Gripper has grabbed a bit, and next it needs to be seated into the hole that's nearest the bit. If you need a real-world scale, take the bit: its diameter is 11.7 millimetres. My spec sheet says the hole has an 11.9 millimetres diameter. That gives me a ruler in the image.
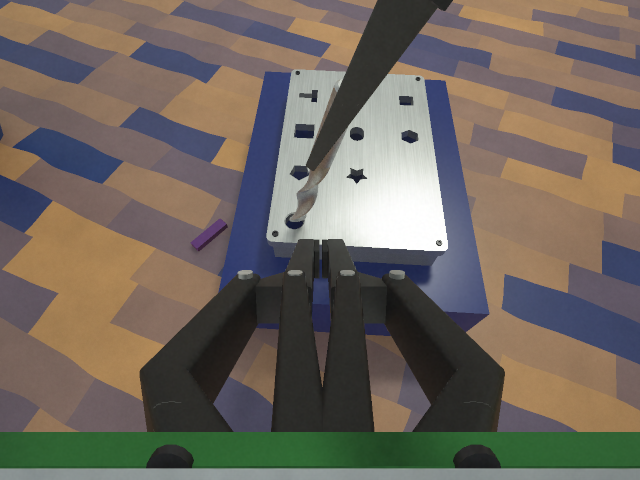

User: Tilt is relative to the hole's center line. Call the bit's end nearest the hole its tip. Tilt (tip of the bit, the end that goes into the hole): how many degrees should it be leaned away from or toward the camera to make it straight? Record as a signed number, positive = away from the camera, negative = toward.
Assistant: -2°
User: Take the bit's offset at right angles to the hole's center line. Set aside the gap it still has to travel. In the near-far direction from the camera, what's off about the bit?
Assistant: It's too near the camera.
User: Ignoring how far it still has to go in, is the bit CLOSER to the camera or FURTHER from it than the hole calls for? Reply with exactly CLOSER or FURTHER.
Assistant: CLOSER
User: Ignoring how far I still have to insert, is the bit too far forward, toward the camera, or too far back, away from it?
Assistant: It's too far forward.
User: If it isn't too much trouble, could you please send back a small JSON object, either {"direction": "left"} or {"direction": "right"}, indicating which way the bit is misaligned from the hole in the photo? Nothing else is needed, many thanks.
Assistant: {"direction": "right"}
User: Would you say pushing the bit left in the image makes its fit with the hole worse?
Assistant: No
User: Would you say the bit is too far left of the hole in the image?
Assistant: No
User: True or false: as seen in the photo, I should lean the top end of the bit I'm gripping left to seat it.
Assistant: True
